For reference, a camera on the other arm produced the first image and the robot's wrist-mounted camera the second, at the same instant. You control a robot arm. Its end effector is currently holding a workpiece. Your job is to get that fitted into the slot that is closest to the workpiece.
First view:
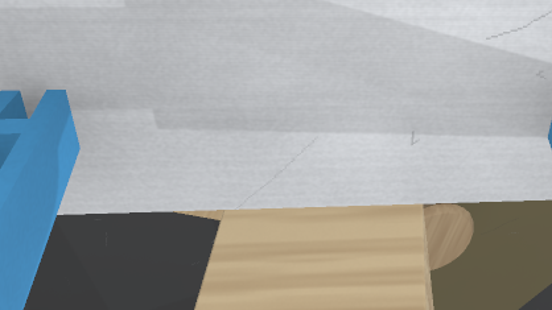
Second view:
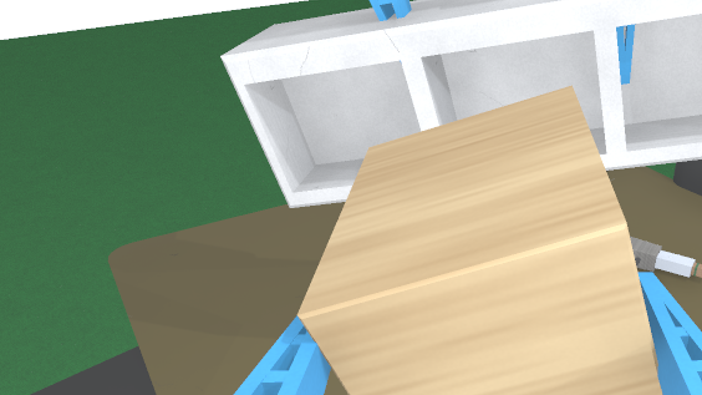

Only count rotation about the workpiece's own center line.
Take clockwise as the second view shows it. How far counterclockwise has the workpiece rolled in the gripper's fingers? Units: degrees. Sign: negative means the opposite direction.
17

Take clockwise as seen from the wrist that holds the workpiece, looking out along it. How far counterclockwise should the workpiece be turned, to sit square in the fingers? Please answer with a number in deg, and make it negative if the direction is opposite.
-17

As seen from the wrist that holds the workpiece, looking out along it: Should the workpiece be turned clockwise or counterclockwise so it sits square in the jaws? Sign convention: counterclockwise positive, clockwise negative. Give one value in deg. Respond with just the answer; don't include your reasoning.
-17
